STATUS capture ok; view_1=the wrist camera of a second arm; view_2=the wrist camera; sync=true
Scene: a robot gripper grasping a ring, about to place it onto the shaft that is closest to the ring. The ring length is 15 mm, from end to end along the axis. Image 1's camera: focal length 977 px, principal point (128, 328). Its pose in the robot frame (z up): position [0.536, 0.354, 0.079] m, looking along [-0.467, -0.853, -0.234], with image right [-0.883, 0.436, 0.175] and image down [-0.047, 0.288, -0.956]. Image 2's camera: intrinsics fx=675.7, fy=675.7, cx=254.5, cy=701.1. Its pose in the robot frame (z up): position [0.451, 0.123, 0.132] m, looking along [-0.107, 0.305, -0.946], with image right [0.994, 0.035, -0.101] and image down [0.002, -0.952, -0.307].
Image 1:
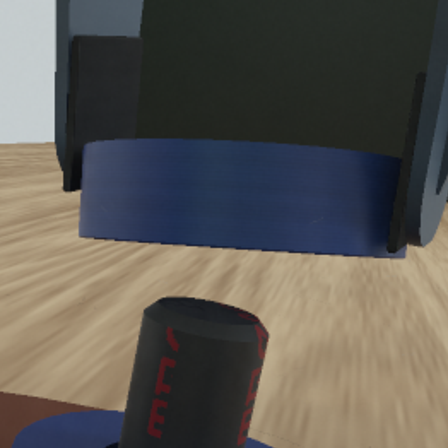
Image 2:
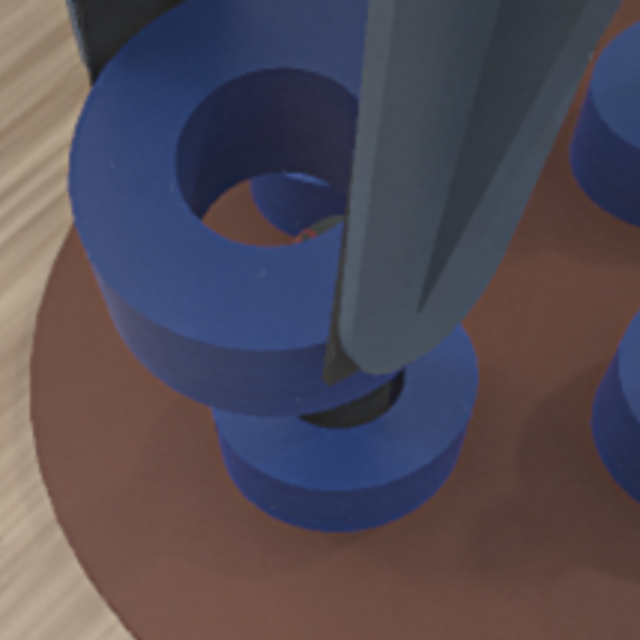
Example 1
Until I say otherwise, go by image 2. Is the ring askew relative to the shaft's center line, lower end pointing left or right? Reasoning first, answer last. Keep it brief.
Lower end at (279, 249)
10 mm back along its center line: (276, 190)
If it were straight, that would be at (274, 180)
The difference has a component of 2.3 px right
At about 7.41 px/mm, that's 2.3 / 7.41 = 0.3 mm
Its back end leans asin(0.3 / 10) = 2° that way, so its lower end points left
Answer: Left
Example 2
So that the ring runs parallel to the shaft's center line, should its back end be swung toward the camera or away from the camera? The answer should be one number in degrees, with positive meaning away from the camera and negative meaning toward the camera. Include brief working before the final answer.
If it were straight, the ring would be seen about 52° from end-on
It's seen about 42° from end-on
Its back end leans 52 - 42 = 10° toward the camera, so its lower end points away from the camera
Answer: +10
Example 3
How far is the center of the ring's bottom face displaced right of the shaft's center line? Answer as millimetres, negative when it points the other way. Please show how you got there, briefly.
Lower end at (279, 249), shaft at (344, 250)
Gap along the axis ≈ 8.7 mm
Pushed straight on, it lands at (282, 300)
Its miss has a component of 62.4 px left
Scale that way ≈ 6.17 px/mm
Offset = 62.4 / 6.17 = 10.1 mm
Answer: -10.1
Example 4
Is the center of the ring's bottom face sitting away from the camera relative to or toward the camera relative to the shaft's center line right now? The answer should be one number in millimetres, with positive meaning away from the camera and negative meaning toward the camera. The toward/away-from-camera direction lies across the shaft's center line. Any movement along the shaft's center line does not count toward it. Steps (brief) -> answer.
Image 2: lower end at (279, 249), shaft at (344, 250)
Image 1: lower end at (239, 247), shaft at (208, 310)
Let g be the gap along the axis, d the offset away from image 2's camera, and s the offset to the right in image 2
s ≈ -10.1 mm
In image 2 it looks 0.5 mm out along the axis: 0.78 g + 0.62 d + 0.03 s = 0.5
In image 1 it looks 11.3 mm out along the axis: 0.98 g - 0.17 d - 0.11 s = 11.3
Solving: g = 8.7 mm, d = -9.7 mm
Answer: -9.7
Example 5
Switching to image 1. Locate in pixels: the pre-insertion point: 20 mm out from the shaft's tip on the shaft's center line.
(234, 184)
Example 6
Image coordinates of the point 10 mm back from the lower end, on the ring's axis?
(243, 187)
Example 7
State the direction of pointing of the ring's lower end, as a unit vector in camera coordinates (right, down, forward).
[-0.06, 0.99, 0.10]
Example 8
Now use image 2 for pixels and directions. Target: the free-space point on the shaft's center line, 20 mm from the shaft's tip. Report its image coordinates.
(347, 113)
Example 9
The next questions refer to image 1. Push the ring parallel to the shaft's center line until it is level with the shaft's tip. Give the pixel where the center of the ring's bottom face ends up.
(228, 297)
